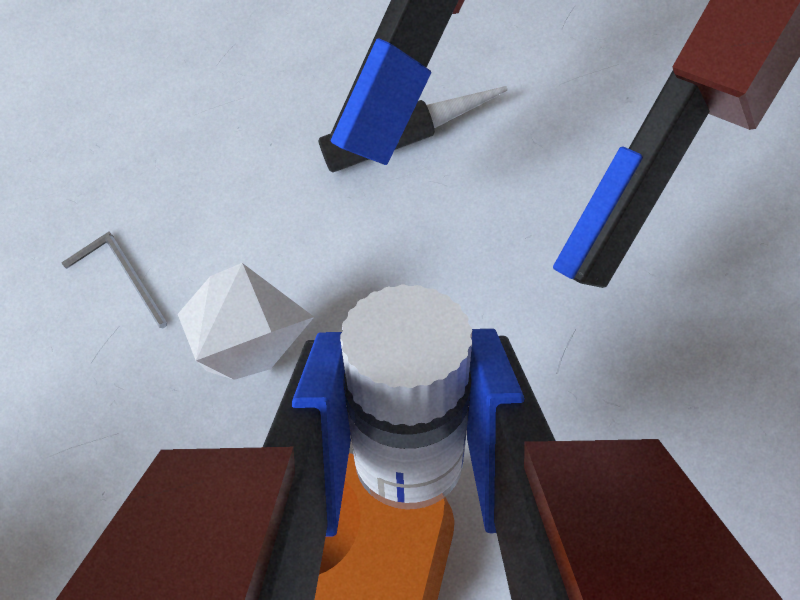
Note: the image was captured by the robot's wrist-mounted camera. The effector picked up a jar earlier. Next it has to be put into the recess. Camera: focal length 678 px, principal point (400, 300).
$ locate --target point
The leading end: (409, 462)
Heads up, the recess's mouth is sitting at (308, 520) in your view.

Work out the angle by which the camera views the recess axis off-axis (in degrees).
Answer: 25

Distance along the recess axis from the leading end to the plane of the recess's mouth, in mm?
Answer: 27 mm

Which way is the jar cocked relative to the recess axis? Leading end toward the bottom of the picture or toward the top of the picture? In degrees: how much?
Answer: 8 degrees down

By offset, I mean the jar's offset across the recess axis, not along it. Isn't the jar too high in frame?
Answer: Yes

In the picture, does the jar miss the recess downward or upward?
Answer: It misses upward in the picture.

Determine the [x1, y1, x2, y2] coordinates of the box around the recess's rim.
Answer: [258, 469, 360, 577]

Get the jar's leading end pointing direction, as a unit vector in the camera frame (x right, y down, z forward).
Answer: [0.02, 0.66, 0.75]

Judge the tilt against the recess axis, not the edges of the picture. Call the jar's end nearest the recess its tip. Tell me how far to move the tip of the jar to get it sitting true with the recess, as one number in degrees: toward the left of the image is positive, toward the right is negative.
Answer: -11°

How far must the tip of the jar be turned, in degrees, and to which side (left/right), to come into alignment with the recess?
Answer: 11 degrees, right

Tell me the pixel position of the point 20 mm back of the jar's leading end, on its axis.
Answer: (408, 415)

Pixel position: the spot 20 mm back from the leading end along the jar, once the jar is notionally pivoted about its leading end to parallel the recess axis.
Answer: (389, 428)
